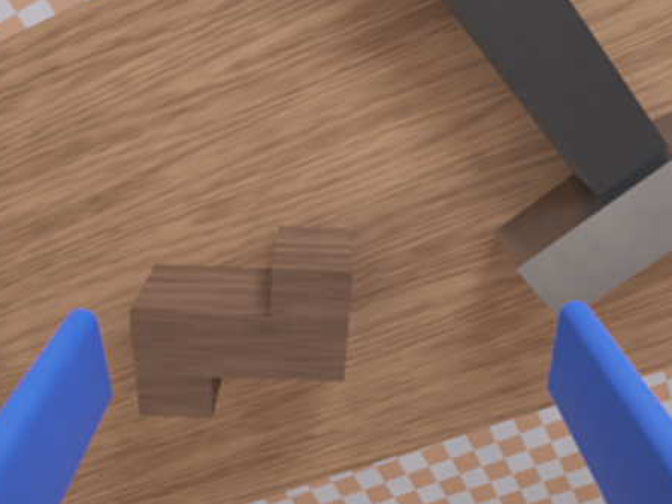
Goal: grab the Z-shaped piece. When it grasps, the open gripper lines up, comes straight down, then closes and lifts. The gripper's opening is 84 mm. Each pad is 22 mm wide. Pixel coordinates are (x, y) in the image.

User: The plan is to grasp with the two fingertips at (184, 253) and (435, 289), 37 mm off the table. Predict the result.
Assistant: The fingers miss it, and close on air.
